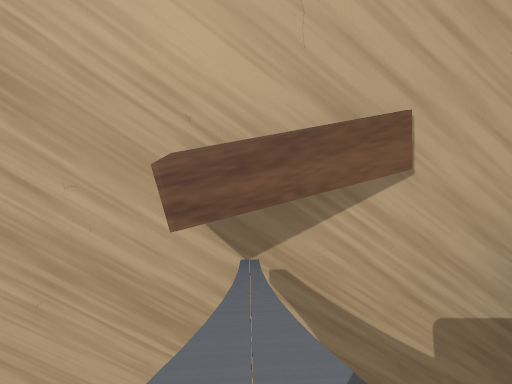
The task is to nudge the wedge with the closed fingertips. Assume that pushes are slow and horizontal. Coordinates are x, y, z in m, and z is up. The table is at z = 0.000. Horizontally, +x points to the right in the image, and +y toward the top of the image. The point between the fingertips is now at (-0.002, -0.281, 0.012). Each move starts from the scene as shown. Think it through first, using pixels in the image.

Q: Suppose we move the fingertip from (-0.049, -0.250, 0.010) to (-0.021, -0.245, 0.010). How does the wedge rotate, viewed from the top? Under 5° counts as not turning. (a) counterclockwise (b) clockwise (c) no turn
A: Center of mass: (263, 170)
Path: (131, 194) to (201, 181)
The line of the push goes through the center of mass.
That leaves almost no lever to turn it.
Answer: c

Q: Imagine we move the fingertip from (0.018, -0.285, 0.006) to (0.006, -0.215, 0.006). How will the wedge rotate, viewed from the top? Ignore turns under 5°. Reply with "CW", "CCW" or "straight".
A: Center of mass: (263, 170)
Path: (294, 264) to (269, 102)
Looking along the push, its line passes 0.007 m right of the center of mass.
Pushing on the right turns it counterclockwise.
Answer: CCW
